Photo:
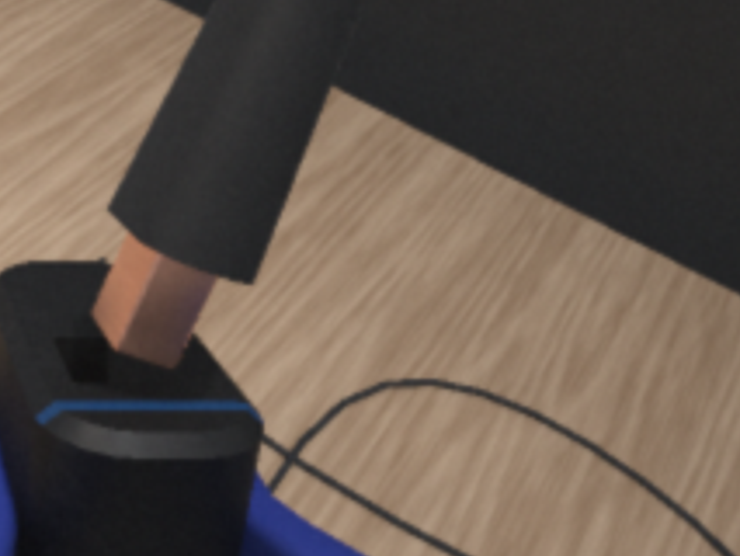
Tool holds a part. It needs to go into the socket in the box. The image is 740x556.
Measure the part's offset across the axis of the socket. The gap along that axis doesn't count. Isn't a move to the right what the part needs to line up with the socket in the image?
No

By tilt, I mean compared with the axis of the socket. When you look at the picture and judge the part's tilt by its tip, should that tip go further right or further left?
The tip should go further right.

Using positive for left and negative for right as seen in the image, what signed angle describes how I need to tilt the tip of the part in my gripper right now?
-16°

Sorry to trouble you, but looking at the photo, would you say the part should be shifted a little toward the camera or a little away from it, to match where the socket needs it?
away

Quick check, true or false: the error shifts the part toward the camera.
True

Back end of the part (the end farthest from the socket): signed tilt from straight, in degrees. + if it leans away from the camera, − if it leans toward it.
10°
